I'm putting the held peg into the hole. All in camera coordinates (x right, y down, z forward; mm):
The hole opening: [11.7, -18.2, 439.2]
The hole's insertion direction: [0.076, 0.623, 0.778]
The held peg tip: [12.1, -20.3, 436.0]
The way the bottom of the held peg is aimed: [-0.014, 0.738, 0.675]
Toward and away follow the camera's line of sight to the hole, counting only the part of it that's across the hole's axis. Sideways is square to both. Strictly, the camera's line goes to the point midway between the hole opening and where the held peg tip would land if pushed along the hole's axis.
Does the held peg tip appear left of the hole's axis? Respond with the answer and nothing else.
No

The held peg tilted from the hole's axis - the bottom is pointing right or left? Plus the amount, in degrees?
Left, 5.5 deg

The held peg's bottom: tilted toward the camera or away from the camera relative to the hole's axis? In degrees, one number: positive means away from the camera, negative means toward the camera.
-8.7
